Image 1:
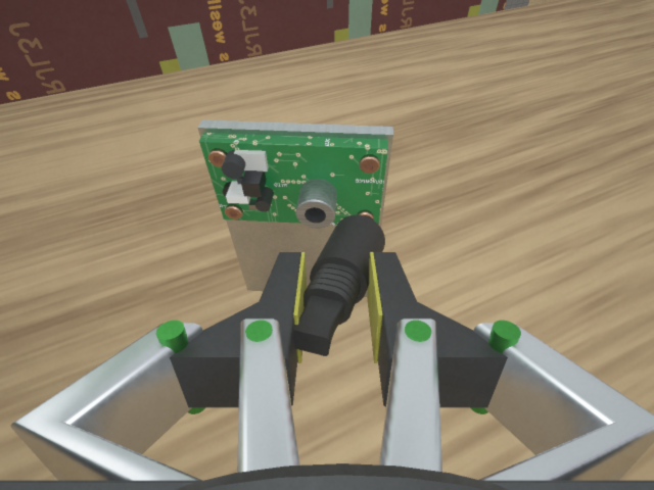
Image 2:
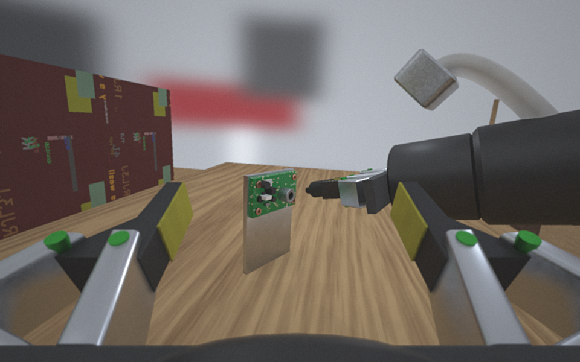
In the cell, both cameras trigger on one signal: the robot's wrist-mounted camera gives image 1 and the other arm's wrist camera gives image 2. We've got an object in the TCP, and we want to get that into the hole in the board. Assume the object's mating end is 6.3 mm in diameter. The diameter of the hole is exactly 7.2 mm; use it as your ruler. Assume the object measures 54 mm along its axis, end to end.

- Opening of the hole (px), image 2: [290, 196]
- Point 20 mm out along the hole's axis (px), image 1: [308, 261]
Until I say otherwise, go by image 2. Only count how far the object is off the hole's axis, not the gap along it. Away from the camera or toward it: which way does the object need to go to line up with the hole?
toward
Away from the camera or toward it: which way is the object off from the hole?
away
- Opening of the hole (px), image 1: [315, 215]
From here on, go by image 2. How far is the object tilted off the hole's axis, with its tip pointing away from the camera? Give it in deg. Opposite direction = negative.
18
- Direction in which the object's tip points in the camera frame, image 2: [-0.60, 0.12, 0.79]
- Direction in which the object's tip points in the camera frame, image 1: [0.27, -0.48, 0.83]
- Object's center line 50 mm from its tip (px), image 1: [315, 329]
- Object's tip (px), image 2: [307, 190]
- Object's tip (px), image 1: [366, 224]
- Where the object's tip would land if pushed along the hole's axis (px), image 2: [301, 189]
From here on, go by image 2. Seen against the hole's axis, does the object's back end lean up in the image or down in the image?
Up
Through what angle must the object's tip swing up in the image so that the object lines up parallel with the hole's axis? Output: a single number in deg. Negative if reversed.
13
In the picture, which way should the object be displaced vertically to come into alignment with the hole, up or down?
Down
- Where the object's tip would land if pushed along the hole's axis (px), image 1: [366, 209]
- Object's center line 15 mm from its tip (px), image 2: [318, 188]
